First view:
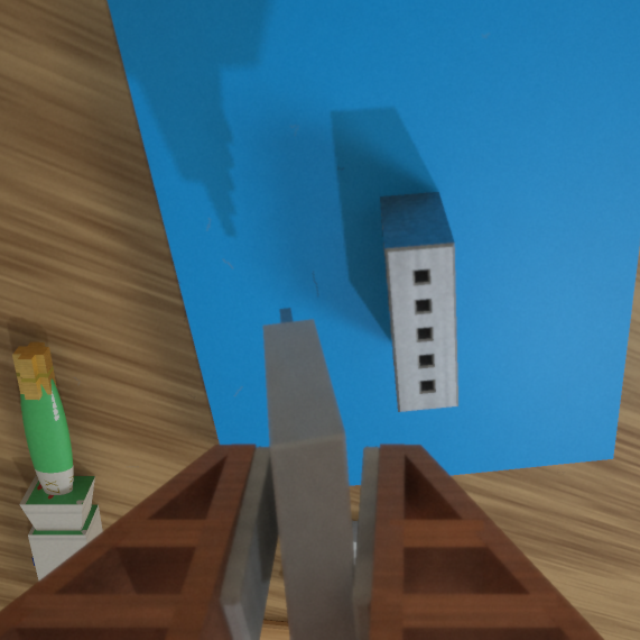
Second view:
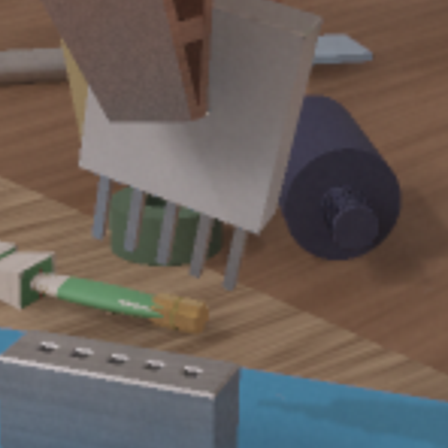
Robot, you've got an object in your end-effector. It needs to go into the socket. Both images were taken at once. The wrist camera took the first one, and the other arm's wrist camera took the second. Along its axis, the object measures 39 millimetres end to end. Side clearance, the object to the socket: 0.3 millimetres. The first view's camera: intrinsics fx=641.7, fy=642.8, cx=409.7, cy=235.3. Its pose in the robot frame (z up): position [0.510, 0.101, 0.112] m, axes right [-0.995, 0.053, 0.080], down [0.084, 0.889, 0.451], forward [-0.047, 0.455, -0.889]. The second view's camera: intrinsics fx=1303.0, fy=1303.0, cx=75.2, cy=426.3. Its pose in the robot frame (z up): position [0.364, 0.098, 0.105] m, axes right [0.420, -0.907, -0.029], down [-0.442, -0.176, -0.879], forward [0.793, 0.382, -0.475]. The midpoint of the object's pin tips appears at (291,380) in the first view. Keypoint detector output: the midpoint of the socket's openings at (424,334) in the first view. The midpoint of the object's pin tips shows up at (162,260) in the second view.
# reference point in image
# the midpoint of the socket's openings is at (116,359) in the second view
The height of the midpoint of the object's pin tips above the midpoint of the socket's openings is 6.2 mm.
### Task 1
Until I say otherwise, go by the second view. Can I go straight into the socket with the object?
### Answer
No. Tilt the object's rear end 8.1° to the left and 14.4° away from the viewer, pivoting on its tip. Turn it 2.8° anticlockwise, as seen from its rear end. Shift the object 6.3 mm to the left and 18.9 mm toward the viewer. Then push it straight in.
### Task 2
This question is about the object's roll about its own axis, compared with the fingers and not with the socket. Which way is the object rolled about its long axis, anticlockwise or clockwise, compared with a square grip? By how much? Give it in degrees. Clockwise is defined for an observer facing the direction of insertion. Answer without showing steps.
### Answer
anticlockwise, 2.5°
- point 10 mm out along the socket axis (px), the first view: (431,377)
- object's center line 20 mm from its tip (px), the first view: (302,456)
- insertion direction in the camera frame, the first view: [-0.08, -0.45, 0.89]
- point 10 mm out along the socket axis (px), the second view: (115,287)
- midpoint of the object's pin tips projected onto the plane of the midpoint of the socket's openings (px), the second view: (162,301)
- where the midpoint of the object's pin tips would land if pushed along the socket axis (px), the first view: (295,353)
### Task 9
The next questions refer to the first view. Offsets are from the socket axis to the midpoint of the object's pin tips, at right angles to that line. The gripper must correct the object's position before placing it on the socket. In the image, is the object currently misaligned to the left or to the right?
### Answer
To the left
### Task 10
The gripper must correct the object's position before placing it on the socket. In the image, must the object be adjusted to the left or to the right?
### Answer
To the right
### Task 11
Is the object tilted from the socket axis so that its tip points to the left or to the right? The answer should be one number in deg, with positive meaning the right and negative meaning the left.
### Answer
-9.0
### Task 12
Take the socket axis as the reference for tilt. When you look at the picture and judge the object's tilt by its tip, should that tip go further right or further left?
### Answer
The tip should go further right.
